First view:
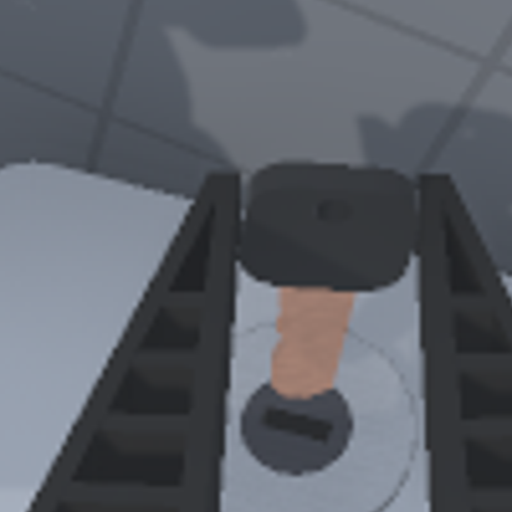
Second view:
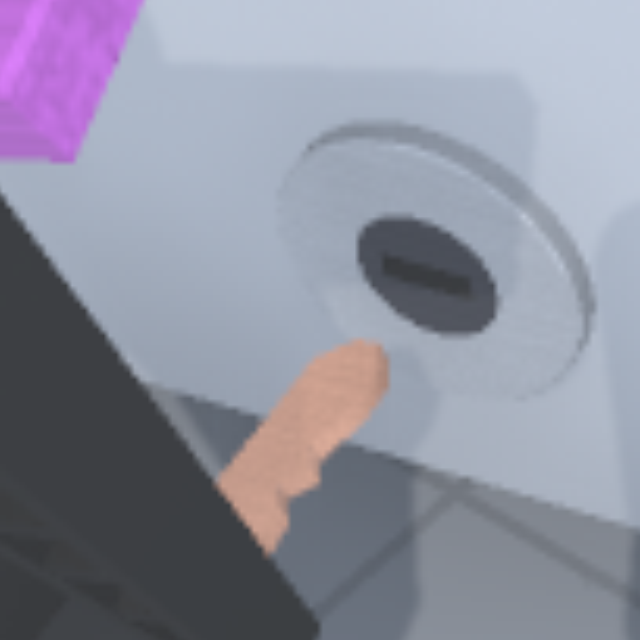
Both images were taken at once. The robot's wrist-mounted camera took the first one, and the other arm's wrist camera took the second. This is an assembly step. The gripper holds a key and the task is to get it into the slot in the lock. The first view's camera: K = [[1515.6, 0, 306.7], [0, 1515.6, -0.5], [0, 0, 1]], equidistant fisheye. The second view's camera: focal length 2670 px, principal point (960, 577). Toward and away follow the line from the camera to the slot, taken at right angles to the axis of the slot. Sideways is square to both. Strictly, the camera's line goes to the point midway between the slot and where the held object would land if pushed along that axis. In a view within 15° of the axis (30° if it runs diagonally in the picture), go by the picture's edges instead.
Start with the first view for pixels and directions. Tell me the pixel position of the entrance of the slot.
(296, 424)
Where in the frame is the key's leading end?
(295, 389)
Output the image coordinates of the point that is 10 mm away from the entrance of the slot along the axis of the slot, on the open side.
(295, 390)
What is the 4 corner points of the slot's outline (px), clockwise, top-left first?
(265, 405), (333, 423), (327, 442), (258, 424)
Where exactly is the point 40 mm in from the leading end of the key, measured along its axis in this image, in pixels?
(334, 198)
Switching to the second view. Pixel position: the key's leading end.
(373, 350)
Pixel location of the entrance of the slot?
(427, 277)
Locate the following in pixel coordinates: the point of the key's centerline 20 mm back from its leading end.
(251, 507)
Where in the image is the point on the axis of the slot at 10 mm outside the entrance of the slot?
(377, 346)
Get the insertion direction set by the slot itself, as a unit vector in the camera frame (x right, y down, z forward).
[0.34, -0.71, 0.62]
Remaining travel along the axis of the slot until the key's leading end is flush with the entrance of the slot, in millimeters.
10.7 mm
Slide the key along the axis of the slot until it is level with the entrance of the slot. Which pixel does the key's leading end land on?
(427, 275)
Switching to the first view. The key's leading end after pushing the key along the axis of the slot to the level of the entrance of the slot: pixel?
(296, 425)
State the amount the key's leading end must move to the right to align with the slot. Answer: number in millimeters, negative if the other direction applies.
0.1
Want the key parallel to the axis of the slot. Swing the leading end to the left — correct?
No
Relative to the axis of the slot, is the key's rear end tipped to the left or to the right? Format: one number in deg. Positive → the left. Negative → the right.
-7
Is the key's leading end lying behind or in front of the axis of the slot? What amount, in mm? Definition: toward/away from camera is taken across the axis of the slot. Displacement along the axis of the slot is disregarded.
In front, 0.2 mm
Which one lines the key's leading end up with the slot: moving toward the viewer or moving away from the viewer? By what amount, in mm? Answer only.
Away, 0.2 mm
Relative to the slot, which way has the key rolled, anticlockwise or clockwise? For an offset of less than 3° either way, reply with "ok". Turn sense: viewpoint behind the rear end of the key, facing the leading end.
Anticlockwise
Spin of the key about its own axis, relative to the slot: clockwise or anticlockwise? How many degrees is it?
Anticlockwise, 15°
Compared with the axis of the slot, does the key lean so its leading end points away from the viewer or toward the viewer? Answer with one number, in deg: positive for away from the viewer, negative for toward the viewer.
-3
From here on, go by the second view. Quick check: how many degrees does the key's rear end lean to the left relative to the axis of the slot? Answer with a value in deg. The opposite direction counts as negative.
2
